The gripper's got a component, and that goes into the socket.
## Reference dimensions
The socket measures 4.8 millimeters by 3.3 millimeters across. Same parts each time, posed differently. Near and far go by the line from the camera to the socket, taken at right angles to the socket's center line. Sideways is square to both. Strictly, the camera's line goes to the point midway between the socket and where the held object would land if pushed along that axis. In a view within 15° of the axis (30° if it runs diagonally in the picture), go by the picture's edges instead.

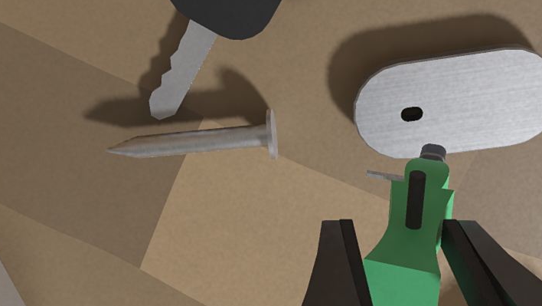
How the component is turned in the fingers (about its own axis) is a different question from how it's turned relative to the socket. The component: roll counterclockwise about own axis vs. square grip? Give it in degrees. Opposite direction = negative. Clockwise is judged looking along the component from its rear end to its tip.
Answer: +0.5
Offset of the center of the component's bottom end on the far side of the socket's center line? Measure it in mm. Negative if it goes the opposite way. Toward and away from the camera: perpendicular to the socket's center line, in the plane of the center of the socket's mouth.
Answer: +1
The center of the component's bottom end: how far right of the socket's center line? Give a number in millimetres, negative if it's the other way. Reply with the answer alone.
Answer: +1
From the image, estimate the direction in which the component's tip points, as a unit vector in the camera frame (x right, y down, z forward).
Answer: [0.34, -0.35, 0.87]
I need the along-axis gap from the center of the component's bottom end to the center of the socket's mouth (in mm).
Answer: 19

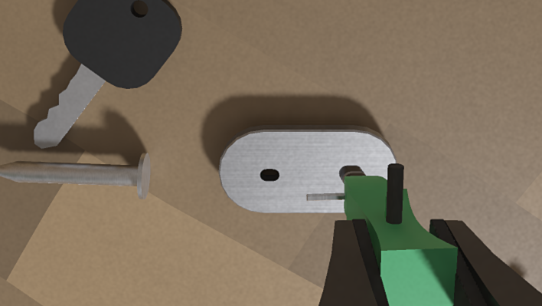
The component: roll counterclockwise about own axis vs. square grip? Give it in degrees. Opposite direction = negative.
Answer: +0.3
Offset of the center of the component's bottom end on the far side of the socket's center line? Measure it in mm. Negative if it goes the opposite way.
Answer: -13
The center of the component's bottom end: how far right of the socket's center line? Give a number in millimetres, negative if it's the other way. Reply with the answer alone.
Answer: +17
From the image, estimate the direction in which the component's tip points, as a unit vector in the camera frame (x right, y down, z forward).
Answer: [-0.08, -0.19, 0.98]
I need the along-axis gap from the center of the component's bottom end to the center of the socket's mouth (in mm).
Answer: 28

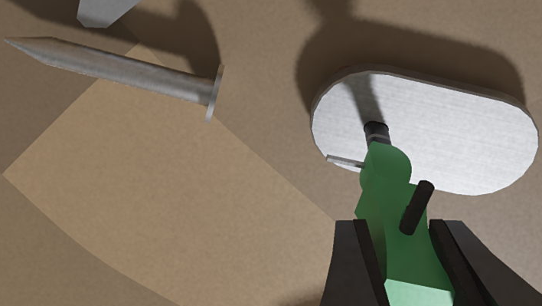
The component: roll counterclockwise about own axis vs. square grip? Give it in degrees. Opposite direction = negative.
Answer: -13.2
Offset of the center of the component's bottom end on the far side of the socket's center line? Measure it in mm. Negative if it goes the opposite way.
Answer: 0
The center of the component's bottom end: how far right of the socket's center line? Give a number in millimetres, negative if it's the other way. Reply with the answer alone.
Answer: 0
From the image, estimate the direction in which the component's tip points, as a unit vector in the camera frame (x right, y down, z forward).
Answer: [0.04, -0.49, 0.87]
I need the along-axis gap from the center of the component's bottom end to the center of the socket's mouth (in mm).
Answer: 0
